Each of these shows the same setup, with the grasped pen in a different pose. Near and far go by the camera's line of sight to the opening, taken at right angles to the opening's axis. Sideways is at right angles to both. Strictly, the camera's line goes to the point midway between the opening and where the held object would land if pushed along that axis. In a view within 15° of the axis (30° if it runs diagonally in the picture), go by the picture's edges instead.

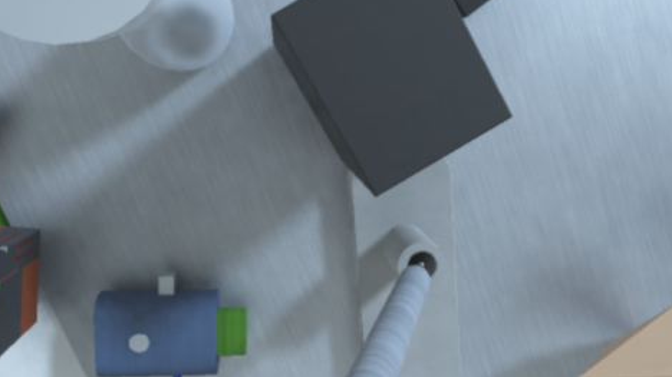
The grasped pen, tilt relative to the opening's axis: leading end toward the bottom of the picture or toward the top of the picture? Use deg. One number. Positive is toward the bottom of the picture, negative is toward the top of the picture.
-1
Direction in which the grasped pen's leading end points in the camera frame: [0.20, -0.17, 0.96]

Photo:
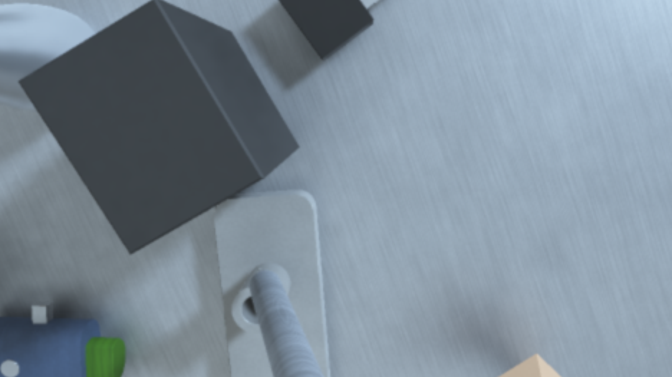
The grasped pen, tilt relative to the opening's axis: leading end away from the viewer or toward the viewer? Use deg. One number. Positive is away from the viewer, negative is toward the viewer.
7
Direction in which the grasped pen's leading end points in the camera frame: [-0.24, -0.15, 0.96]

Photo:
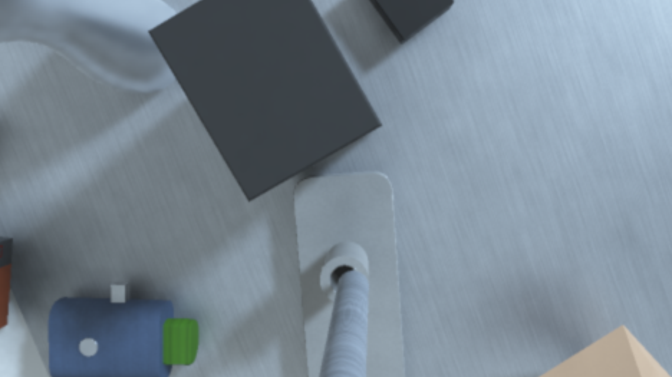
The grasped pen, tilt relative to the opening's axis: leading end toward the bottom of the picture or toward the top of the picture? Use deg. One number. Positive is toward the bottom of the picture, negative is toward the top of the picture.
-3
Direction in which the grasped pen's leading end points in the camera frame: [0.02, -0.15, 0.99]

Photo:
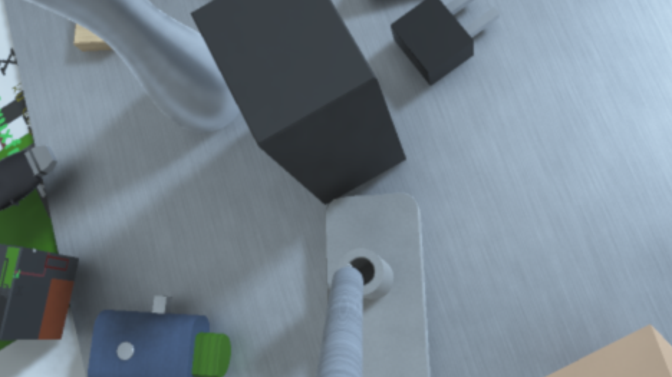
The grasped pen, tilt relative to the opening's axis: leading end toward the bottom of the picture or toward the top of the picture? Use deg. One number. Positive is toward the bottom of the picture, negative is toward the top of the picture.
-21
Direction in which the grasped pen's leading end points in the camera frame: [0.00, -0.16, 0.99]

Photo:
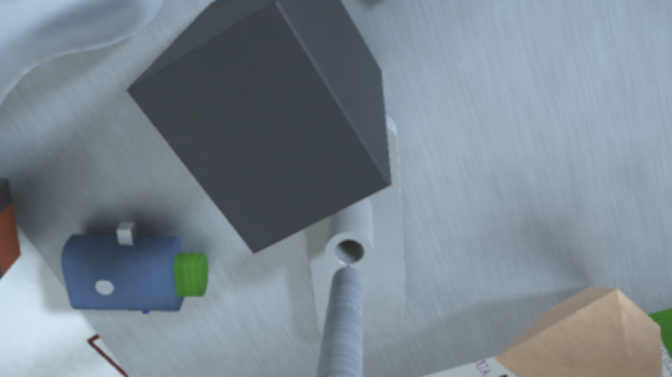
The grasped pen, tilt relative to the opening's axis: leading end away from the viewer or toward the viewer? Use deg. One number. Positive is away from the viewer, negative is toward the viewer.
19
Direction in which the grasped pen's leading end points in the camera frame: [0.00, -0.16, 0.99]
